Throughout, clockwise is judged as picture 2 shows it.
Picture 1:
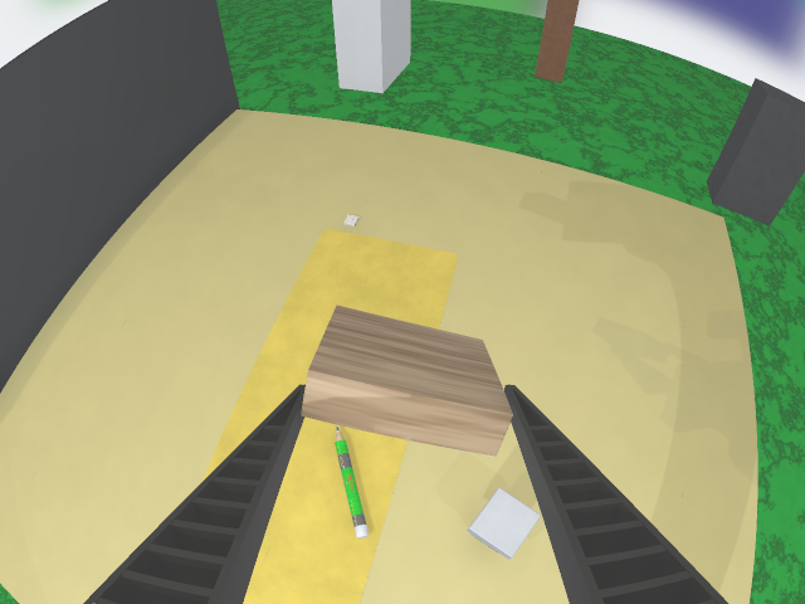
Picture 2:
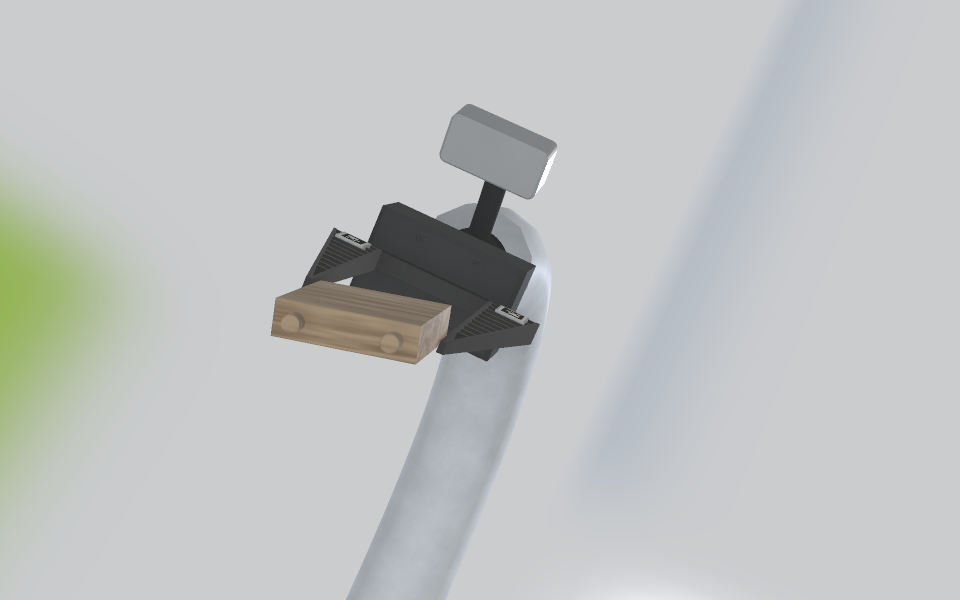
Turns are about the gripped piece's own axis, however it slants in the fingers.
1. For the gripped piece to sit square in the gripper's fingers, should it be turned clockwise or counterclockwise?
clockwise
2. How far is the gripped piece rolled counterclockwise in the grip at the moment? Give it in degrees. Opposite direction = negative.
15
